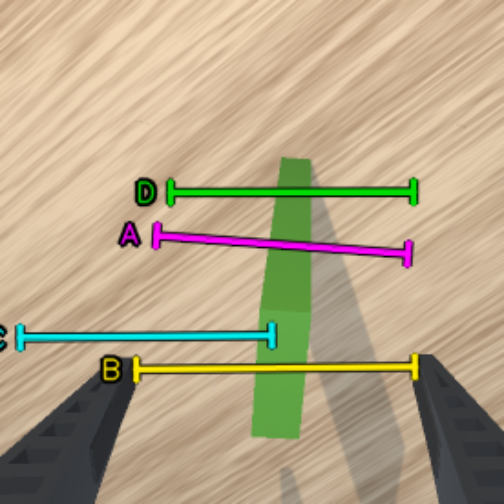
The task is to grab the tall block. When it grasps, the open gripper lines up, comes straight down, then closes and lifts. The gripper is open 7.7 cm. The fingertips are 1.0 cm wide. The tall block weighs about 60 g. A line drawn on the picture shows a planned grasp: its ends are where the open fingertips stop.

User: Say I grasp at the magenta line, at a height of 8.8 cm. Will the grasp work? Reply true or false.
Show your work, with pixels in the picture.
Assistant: Open fingertips: (156, 235) and (408, 253)
Way in: clear.
The fingers overlap it by 3.0 cm from their tips.
Width at the pads: 1.3 cm
Once gripped, the pads press on it head-on.
Weight: about 60 g
Center of mass: (288, 265), 2.0 cm horizontally from the middle of where it's gripped
The pads can hold that.
Answer: true
